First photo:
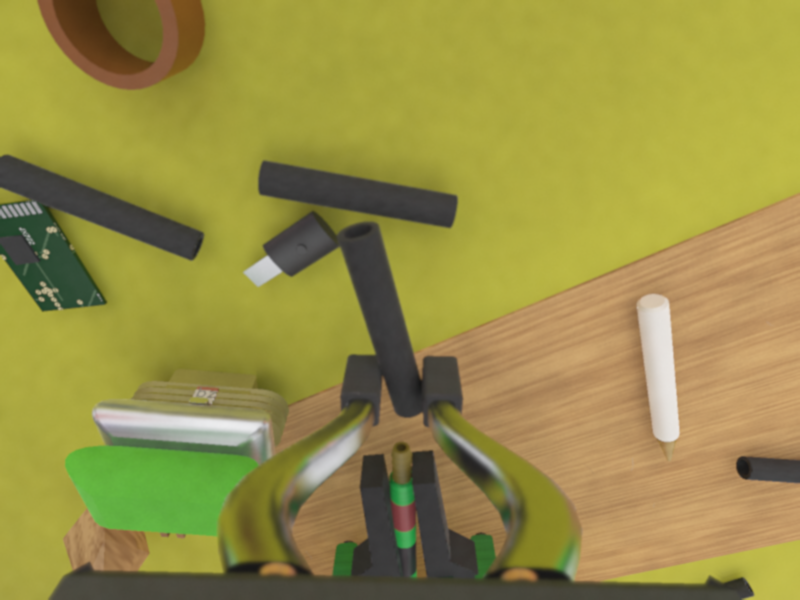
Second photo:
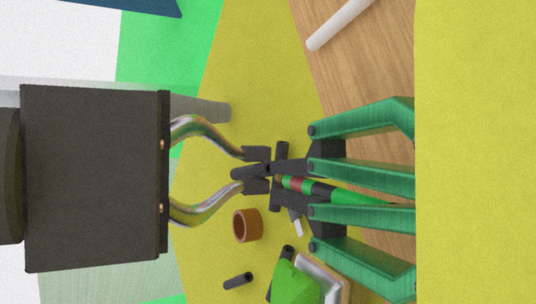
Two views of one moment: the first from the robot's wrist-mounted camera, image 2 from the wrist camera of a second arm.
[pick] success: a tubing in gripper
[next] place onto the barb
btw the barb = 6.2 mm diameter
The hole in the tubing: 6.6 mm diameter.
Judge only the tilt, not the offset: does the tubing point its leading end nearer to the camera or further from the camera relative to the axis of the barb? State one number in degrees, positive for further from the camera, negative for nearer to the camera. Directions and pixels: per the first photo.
4
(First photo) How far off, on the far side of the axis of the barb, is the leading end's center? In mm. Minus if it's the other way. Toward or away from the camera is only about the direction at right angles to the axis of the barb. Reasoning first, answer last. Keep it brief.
The first photo: leading end at (410, 405), barb at (401, 447)
The second photo: leading end at (270, 168), barb at (278, 176)
Let g be the gap along the axis, d the offset away from the first photo's camera, and s the offset to the right in the first photo
s ≈ 3.0 mm
In the first photo it looks 11.2 mm out along the axis: 0.69 g + 0.72 d - 0.01 s = 11.2
In the second photo it looks 6.0 mm out along the axis: 0.45 g - 0.86 d + 0.26 s = 6.0
Solving: g = 14.6 mm, d = 1.6 mm
Answer: 1.6
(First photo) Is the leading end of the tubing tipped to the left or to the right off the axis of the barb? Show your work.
Leading end at (410, 405)
50 mm back along its center line: (363, 250)
If it were straight, that would be at (406, 239)
The difference has a component of 43.1 px to the left
At about 4.39 px/mm, that's 43.1 / 4.39 = 9.8 mm
Its tail end leans asin(9.8 / 50) = 11° that way, so its leading end points to the right
Answer: Right
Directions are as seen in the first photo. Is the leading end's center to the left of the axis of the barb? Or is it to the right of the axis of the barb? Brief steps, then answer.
Leading end at (410, 405), barb at (401, 447)
Gap along the axis ≈ 14.6 mm
Pushed straight on, it lands at (411, 443)
Its miss has a component of 10.3 px to the right
Scale that way ≈ 3.37 px/mm
Offset = 10.3 / 3.37 = 3.1 mm
Answer: Right
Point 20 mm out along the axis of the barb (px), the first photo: (399, 394)
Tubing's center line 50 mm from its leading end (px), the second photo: (238, 173)
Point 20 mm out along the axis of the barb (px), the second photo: (264, 172)
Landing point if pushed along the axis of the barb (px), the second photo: (281, 171)
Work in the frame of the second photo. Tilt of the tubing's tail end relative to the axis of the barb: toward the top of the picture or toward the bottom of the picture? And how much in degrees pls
Down, 12 degrees
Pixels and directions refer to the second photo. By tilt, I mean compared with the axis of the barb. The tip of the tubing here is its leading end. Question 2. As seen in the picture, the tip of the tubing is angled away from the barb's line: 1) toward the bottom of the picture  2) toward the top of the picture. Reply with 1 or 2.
2
